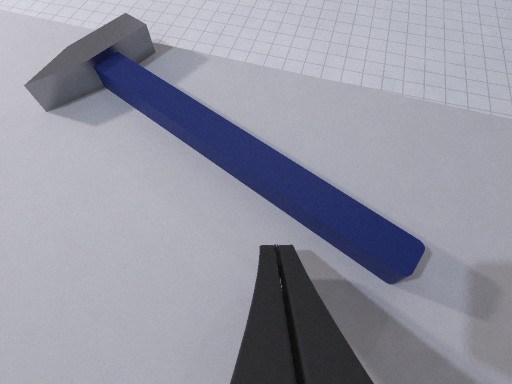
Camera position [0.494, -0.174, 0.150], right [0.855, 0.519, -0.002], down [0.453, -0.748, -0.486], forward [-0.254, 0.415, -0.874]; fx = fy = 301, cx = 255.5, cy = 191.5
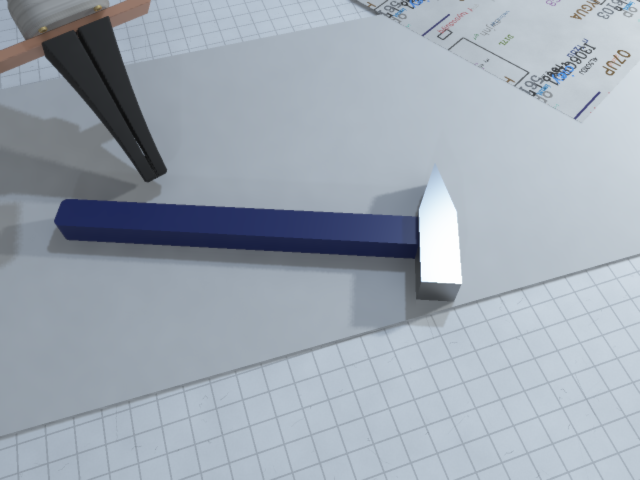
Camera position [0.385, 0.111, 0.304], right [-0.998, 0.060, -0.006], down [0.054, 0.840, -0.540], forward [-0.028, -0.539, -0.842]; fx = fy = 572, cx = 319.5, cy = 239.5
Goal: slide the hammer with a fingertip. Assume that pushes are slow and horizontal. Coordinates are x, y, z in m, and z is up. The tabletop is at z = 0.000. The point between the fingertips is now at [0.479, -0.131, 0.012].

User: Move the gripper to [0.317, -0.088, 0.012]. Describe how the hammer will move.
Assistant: It slides along with almost no turn.
